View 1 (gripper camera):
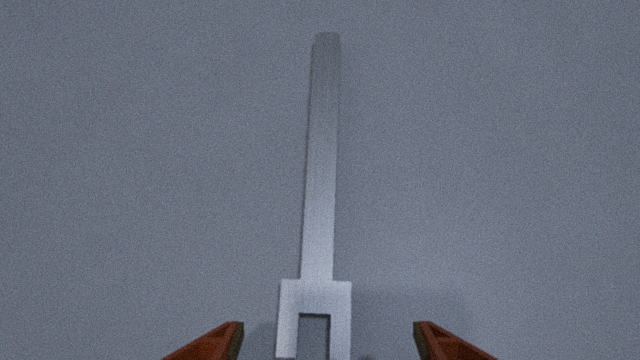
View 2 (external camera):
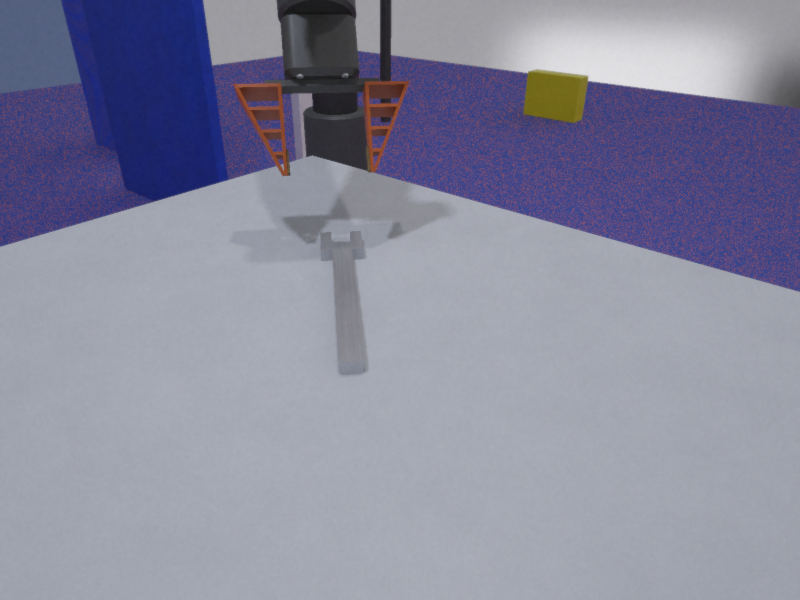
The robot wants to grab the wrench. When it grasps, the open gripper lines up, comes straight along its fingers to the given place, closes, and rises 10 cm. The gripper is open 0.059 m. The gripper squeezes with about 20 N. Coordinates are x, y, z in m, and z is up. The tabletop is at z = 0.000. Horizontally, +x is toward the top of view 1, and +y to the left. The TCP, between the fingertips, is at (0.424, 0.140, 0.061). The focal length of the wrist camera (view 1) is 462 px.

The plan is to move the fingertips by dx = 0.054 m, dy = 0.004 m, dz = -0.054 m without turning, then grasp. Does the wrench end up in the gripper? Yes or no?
Yes
